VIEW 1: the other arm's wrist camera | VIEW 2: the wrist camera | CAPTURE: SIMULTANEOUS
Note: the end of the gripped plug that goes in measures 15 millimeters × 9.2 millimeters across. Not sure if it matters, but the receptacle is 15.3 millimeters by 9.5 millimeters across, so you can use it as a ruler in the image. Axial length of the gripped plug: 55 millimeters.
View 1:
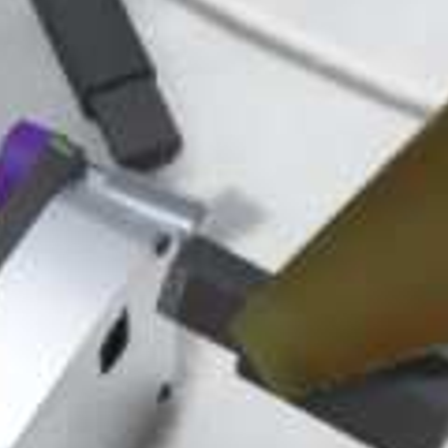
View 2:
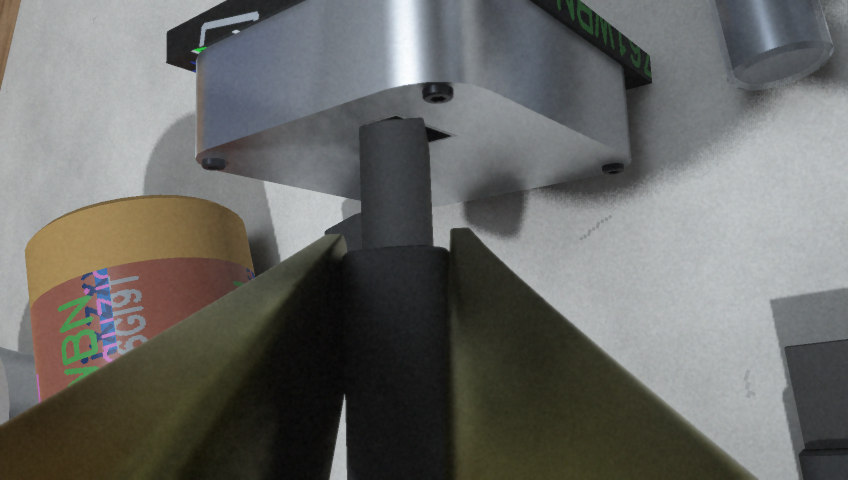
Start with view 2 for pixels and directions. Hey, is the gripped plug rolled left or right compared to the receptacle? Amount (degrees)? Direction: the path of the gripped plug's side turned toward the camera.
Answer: 35 deg right
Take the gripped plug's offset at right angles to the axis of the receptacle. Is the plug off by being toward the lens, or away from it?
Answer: Toward the lens, 18.1 mm.
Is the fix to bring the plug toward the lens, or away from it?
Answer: Away from the lens, 18.1 mm.
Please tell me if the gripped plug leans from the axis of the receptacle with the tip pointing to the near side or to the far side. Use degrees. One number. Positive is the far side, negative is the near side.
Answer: 0
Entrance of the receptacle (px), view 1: (114, 344)
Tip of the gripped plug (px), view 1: (172, 276)
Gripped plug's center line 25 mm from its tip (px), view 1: (296, 343)
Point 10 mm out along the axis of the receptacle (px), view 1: (161, 370)
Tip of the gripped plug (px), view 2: (395, 135)
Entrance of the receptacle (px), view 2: (403, 132)
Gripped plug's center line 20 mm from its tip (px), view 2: (400, 271)
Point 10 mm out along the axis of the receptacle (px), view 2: (405, 189)
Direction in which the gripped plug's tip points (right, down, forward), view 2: [-0.04, -0.99, 0.16]
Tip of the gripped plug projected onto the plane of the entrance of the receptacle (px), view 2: (394, 95)
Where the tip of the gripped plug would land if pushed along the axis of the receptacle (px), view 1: (143, 260)
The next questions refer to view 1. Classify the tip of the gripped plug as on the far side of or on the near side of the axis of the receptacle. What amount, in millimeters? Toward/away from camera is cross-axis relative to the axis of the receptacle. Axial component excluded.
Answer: 9.3 mm to the near side
